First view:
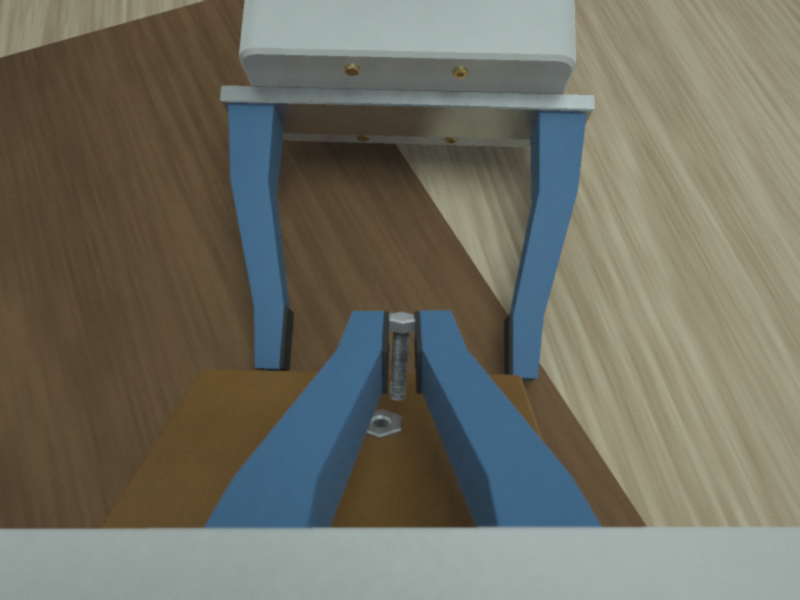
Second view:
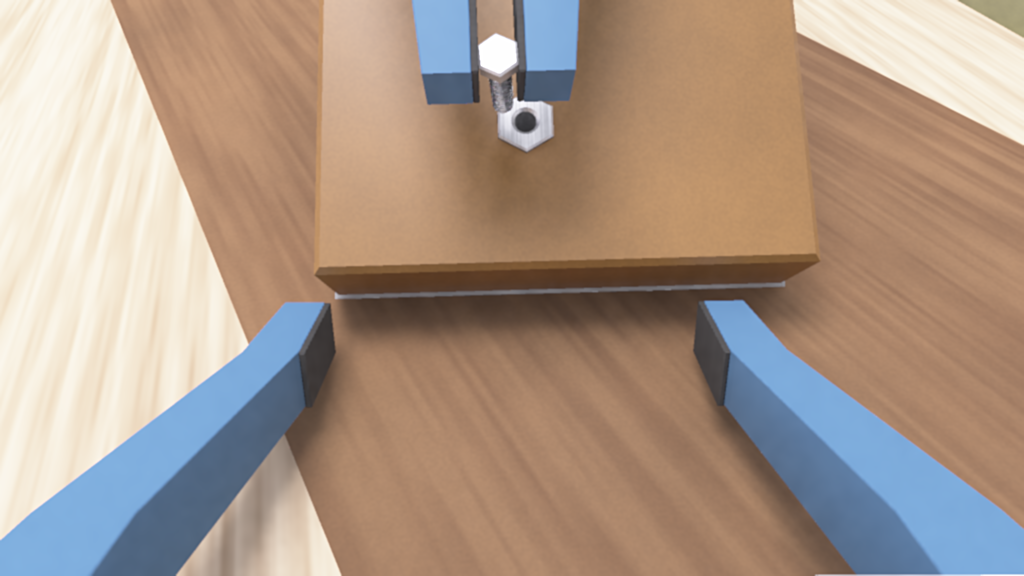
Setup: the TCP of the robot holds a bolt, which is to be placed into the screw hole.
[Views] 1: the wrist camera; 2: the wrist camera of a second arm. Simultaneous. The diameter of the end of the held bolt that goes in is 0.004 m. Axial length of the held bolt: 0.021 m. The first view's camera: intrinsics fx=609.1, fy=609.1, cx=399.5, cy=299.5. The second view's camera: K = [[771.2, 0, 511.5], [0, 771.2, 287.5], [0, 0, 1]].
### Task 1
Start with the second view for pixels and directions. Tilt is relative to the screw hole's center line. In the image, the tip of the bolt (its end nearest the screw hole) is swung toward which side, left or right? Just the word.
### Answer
right

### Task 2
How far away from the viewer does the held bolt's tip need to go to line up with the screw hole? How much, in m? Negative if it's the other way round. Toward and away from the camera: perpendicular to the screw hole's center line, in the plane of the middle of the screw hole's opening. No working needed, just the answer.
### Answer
-0.0001

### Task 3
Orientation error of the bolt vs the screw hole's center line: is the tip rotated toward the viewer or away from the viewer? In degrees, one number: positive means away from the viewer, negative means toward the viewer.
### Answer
4

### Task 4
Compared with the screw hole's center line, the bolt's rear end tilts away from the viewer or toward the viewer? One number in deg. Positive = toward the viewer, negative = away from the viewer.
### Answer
4

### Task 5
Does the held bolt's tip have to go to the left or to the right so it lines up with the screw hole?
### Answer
Right

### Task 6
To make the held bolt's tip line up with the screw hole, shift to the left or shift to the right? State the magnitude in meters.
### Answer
0.0043 m right
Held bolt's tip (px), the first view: (397, 397)
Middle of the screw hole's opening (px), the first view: (380, 421)
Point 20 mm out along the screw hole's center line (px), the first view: (380, 351)
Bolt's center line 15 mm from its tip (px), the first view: (400, 341)
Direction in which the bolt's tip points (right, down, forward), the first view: [-0.05, 0.95, 0.32]
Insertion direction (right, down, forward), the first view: [-0.01, 0.93, 0.38]
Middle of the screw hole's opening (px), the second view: (525, 120)
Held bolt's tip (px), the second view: (503, 103)
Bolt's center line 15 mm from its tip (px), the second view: (499, 70)
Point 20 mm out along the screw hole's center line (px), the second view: (528, 73)
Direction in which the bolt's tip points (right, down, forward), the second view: [0.03, 0.12, 0.99]
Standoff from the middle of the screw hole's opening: 0.0074 m
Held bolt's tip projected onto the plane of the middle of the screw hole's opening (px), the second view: (503, 119)
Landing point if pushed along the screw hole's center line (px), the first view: (397, 422)
